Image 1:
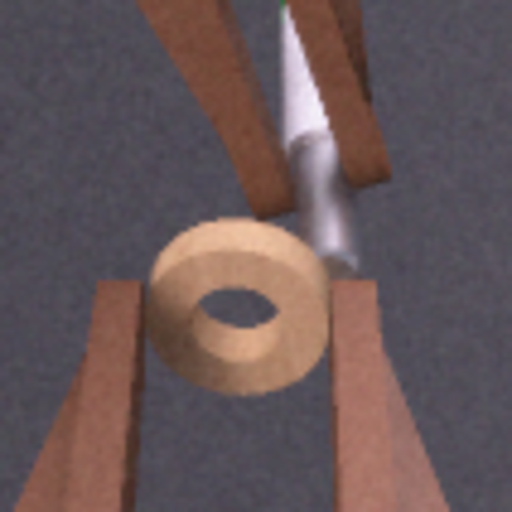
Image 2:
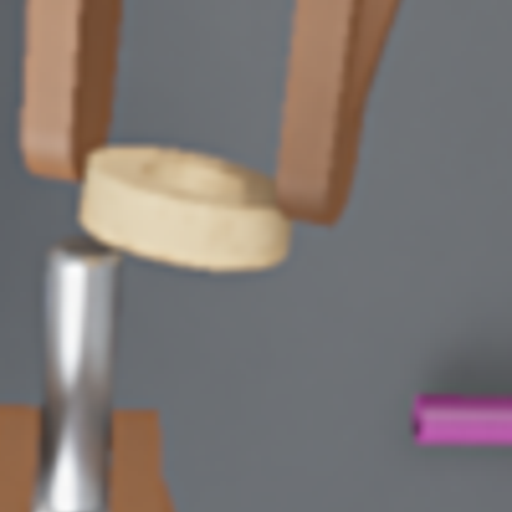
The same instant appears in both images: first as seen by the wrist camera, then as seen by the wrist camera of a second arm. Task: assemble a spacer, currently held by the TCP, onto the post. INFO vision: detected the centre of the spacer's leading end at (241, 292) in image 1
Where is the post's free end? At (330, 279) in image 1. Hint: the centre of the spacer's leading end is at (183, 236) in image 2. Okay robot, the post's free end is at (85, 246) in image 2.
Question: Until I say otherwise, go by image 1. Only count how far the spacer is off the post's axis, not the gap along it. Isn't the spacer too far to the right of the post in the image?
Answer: No

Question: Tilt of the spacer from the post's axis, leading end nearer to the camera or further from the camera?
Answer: Nearer

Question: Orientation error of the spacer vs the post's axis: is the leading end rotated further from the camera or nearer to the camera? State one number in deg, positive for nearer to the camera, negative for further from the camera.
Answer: 8

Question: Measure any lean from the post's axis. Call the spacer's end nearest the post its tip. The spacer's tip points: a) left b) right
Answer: b

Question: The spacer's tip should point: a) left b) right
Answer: a

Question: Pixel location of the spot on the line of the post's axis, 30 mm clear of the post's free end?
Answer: (338, 461)

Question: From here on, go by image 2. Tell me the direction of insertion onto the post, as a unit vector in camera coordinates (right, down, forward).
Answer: [-0.06, 0.87, 0.49]

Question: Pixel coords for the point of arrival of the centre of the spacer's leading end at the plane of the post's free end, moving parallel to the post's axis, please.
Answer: (180, 265)

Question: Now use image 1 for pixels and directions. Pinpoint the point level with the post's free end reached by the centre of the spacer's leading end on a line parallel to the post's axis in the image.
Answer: (241, 279)
